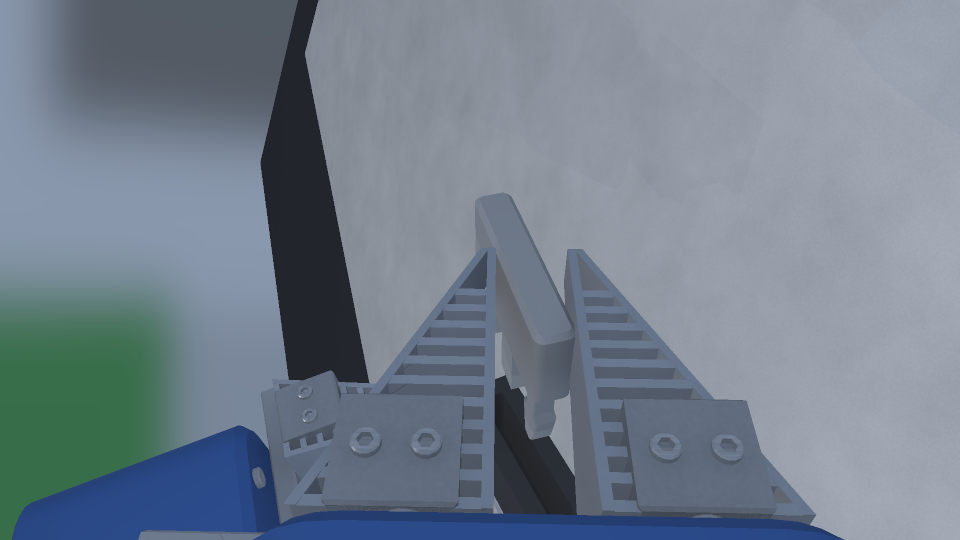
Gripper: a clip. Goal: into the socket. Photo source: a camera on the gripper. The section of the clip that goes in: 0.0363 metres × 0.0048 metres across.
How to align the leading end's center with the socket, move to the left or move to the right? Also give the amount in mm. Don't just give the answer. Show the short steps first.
Leading end at [516, 375], socket at [525, 452]
Gap along the axis ≈ 29.1 mm
Pushed straight in, it lands at [514, 448]
Its miss has a component of 11.4 px to the left
Scale that way ≈ 4.11 px/mm
Offset = 11.4 / 4.11 = 2.8 mm
Final answer: 2.8 mm right
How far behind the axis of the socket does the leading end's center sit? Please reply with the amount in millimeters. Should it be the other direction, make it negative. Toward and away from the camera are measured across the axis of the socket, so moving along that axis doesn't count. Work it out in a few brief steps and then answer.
Leading end at [516, 375], socket at [525, 452]
Gap along the axis ≈ 29.1 mm
Pushed straight in, it lands at [514, 448]
Its miss has a component of 3.3 px away from the viewer
Scale that way ≈ 3.57 px/mm
Offset = 3.3 / 3.57 = 0.9 mm
Final answer: 0.9
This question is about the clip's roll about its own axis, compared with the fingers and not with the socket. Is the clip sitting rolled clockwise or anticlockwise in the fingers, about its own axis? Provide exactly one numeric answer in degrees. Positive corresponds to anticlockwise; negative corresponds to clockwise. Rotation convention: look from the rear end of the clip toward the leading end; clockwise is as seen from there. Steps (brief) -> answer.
Across its leading end, its midline runs from [506, 377] to [527, 372]
Square in the fingers, that would run from [505, 375] to [527, 375]
So it's rolled about 17° anticlockwise
Final answer: 17
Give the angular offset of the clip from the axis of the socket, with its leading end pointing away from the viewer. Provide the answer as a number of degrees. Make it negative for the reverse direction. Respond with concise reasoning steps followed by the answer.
If it were straight, the clip would be seen about 38° from end-on
It's seen about 37° from end-on
Its rear end leans 38 - 37 = 1° toward the viewer, so its leading end points away from the viewer
Final answer: 1
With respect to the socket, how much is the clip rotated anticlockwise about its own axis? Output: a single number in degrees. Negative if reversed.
-10
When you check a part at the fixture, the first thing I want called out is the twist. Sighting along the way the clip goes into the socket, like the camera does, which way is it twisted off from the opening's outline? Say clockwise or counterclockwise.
clockwise
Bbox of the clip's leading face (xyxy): [485, 318, 552, 440]
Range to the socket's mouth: 18.6 cm
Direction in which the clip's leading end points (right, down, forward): [0.01, 0.71, 0.70]
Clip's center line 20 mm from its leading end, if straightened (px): [518, 312]
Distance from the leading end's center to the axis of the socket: 2.9 mm
